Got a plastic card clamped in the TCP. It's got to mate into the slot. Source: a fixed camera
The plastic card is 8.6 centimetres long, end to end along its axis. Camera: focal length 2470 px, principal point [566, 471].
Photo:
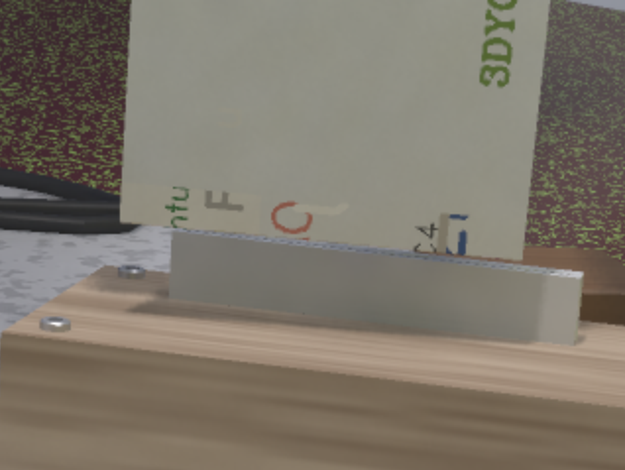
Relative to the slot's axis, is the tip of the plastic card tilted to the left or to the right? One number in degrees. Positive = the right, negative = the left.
-1

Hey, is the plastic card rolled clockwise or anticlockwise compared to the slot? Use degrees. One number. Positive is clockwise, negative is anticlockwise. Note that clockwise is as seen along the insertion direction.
-9

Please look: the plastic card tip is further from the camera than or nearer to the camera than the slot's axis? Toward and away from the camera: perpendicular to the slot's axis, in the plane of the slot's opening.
nearer

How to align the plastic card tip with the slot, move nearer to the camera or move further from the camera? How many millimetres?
further, 11.3 mm

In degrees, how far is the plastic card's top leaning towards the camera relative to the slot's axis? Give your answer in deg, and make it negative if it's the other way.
+3

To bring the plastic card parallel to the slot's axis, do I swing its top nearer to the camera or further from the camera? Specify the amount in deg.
further, 3 deg

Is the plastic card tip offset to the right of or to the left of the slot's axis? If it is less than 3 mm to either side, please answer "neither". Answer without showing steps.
left

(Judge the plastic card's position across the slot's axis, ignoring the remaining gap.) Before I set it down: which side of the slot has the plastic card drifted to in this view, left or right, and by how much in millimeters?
Left, 7.7 millimeters
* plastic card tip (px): [322, 241]
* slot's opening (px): [377, 251]
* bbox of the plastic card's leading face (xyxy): [129, 222, 511, 260]
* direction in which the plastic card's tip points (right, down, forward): [-0.11, 0.94, 0.32]
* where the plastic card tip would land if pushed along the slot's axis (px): [320, 263]
